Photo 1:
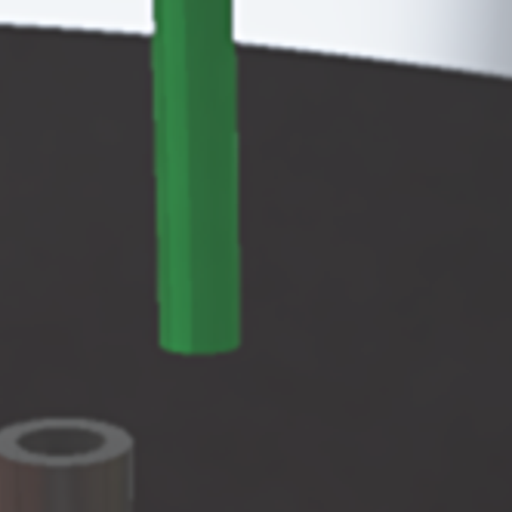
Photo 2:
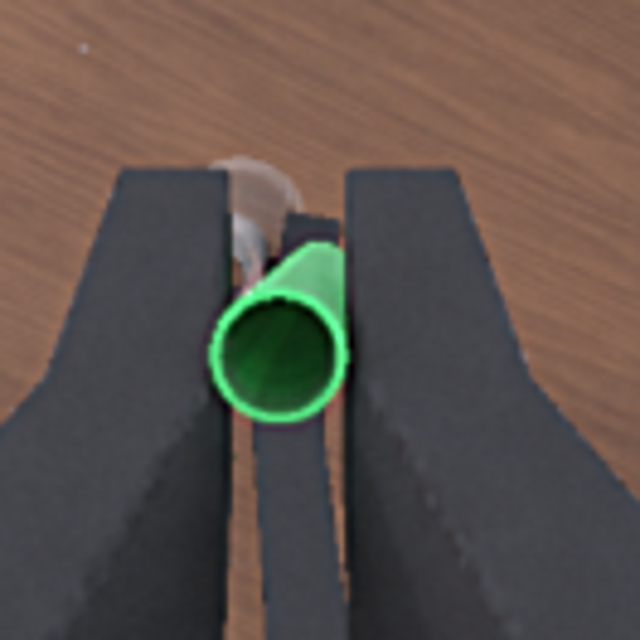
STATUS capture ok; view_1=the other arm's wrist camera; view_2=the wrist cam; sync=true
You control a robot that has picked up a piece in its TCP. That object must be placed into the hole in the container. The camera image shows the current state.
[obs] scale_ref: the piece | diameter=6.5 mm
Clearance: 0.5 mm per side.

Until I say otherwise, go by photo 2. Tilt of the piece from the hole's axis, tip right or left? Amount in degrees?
Right, 1°
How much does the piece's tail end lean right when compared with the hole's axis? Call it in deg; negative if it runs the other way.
-1
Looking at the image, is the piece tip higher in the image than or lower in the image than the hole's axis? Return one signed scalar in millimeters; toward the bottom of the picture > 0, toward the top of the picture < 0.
-1
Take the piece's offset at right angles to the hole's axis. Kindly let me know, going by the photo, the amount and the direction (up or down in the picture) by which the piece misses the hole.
Up, 1 mm
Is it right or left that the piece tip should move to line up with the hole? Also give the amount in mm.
Left, 12 mm
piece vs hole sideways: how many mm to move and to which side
12 mm, left
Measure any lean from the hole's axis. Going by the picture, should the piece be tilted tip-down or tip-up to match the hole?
tip-up
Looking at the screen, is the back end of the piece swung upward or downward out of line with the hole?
upward
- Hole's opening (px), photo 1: (61, 441)
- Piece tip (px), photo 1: (199, 344)
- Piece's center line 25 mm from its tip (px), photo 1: (193, 42)
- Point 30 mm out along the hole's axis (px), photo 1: (56, 75)
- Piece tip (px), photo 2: (319, 272)
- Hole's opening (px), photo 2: (209, 278)
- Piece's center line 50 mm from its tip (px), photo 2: (310, 291)
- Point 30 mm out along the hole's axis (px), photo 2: (196, 302)
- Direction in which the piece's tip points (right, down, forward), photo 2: [0.05, 0.03, 1.00]
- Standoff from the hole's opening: 7 mm
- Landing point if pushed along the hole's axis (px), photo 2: (319, 268)
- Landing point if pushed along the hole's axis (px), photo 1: (197, 428)
